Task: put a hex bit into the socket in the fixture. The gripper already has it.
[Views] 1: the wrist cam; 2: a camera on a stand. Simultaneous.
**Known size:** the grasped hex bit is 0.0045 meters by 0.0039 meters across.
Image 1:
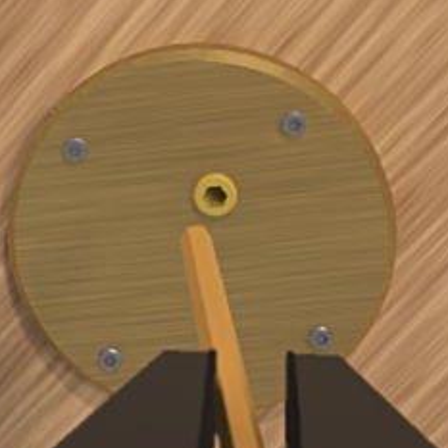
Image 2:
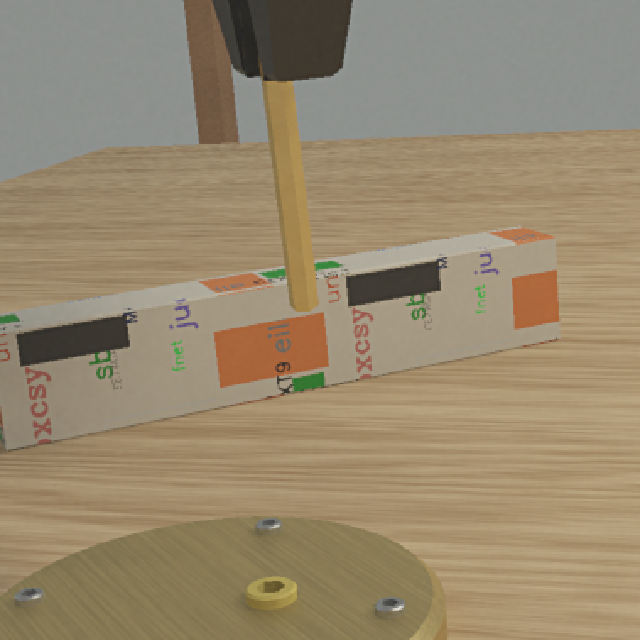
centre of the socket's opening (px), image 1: (215, 197)
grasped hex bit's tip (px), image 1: (195, 237)
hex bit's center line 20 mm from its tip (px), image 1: (212, 313)
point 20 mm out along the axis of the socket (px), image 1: (210, 240)
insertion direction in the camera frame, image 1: [0.04, -0.19, 0.98]
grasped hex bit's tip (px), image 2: (304, 306)
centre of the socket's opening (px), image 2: (270, 586)
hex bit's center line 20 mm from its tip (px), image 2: (289, 183)
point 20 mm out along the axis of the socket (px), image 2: (257, 466)
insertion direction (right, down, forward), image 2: [0.08, 0.97, 0.24]
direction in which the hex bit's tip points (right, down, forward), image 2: [0.09, 0.90, 0.42]
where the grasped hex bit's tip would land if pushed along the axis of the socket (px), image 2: (329, 569)
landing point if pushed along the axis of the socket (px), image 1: (209, 144)
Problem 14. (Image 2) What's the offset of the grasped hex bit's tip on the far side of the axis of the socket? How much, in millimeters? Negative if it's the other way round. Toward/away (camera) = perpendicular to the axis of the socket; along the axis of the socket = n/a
4.1
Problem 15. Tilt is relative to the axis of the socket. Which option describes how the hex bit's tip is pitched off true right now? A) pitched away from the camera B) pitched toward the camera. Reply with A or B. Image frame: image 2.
A
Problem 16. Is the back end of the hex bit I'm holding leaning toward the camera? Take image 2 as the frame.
Yes.
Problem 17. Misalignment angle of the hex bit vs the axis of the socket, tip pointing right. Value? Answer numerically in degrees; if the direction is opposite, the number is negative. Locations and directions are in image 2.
2
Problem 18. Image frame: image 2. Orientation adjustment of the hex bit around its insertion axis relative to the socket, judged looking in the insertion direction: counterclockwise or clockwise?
counterclockwise
